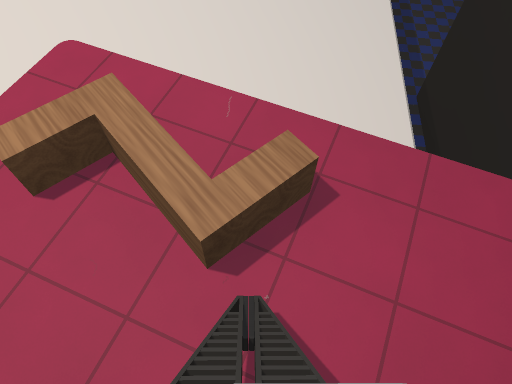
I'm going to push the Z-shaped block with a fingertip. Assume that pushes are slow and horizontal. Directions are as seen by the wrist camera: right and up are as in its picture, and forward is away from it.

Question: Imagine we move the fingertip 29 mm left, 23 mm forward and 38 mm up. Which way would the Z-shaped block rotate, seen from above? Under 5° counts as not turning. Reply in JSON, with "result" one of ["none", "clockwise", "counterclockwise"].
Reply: {"result": "none"}

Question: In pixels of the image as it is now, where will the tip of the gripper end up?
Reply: [192, 213]

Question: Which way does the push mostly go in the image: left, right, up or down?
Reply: up

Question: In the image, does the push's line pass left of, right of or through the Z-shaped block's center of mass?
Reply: Through it
